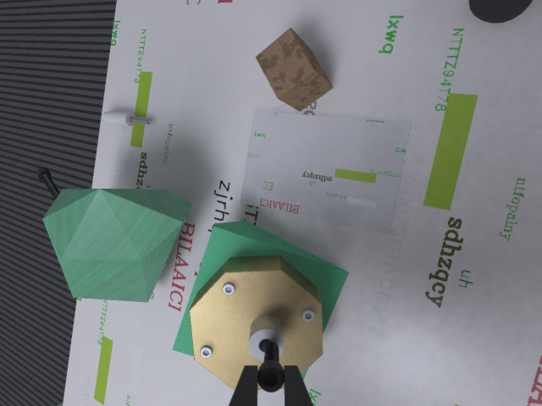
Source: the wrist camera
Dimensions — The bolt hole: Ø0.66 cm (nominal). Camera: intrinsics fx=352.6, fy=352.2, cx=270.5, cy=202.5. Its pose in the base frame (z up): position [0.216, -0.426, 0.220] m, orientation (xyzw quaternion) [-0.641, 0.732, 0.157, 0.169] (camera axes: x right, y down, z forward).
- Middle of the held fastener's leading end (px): (271, 348)
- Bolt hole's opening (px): (266, 345)
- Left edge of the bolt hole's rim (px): (258, 345)
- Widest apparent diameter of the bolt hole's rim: 15 px
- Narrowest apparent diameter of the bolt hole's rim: 14 px
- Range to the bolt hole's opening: 16.5 cm
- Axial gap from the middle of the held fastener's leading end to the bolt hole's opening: 0.8 mm
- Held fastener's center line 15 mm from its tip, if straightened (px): (271, 371)
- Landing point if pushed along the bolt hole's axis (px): (271, 347)
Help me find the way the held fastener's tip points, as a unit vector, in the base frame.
[-0.01, 0.44, -0.90]
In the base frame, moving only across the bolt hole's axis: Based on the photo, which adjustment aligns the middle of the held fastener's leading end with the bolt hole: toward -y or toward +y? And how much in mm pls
+y, 1.9 mm
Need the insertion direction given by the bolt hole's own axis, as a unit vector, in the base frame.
[0.23, 0.41, -0.88]
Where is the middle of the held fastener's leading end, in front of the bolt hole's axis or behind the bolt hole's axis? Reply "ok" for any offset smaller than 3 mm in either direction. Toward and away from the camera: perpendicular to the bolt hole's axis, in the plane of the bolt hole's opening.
ok
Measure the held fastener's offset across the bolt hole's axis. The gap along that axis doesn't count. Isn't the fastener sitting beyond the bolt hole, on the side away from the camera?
Yes
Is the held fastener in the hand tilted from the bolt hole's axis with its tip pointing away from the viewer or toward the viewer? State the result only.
Away
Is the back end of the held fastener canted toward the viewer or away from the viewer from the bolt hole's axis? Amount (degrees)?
Toward, 14°
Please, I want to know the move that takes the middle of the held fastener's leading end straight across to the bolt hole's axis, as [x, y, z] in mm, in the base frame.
[1.2, 1.9, 1.2]
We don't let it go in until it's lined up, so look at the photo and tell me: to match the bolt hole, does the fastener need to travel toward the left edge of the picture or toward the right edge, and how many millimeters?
Toward the left edge, 2.4 mm
